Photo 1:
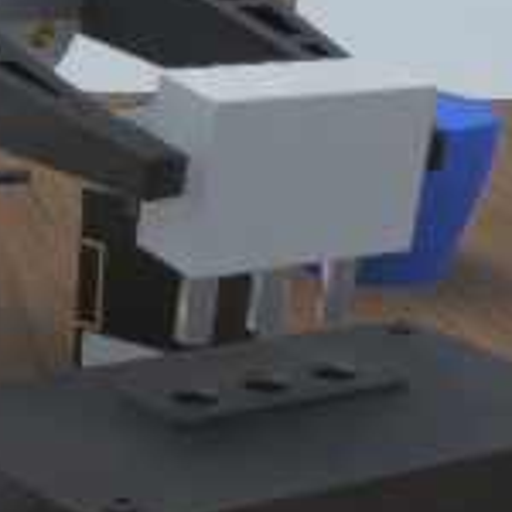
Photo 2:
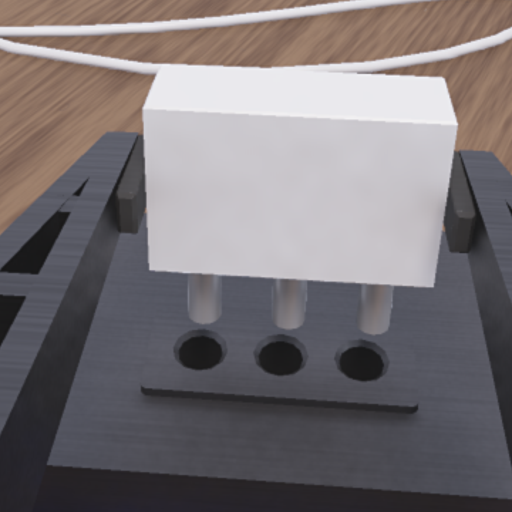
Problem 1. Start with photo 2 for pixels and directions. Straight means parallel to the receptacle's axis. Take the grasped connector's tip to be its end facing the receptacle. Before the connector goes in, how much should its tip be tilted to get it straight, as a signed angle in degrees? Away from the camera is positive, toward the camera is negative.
+6.7°
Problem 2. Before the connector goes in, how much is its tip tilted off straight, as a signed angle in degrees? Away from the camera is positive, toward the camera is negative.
-6.7°
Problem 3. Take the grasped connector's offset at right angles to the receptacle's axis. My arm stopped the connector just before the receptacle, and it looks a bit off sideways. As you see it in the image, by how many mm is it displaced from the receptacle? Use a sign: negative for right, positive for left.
-0.8 mm
